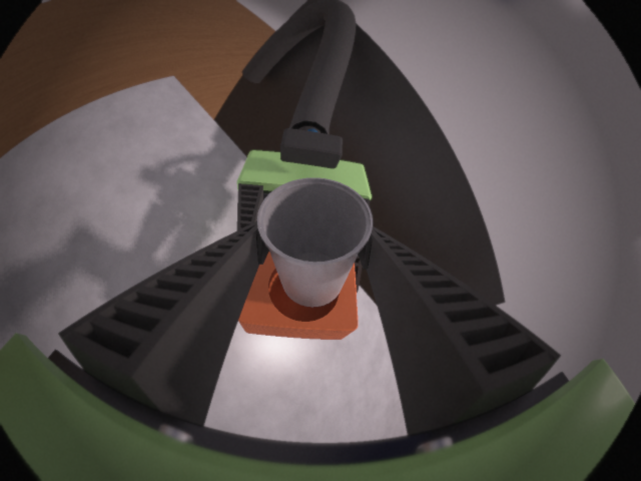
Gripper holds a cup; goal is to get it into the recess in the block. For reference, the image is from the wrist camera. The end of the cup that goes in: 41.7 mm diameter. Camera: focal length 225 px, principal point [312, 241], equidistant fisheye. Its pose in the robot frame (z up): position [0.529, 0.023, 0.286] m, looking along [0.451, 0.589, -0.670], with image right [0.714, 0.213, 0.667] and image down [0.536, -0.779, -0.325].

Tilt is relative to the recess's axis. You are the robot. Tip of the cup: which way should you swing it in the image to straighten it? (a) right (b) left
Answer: b
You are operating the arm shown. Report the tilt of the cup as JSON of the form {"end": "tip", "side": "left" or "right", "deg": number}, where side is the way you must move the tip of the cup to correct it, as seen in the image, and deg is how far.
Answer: {"end": "tip", "side": "left", "deg": 7}
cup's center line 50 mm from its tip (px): [314, 232]
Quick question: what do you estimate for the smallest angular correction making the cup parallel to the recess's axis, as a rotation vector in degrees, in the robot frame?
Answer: [-1, 7, -1]
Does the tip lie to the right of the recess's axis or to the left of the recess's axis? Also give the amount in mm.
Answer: right, 3.4 mm
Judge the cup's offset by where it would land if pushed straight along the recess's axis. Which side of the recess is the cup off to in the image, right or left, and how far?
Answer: Right, 3.4 mm
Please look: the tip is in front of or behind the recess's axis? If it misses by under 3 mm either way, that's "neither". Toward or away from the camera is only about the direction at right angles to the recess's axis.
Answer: behind
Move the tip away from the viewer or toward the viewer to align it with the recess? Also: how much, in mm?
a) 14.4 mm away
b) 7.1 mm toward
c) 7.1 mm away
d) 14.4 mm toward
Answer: b
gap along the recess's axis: 2.8 mm
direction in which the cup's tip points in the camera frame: [-0.02, 0.58, 0.81]
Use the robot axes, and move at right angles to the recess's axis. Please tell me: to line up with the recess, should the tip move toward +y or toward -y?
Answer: -y
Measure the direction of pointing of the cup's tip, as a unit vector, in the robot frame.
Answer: [0.66, 0.02, -0.75]
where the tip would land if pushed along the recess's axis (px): [311, 279]
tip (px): [312, 277]
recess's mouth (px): [304, 287]
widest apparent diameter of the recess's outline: 71 px
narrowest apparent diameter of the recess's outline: 64 px
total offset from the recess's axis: 7.9 mm
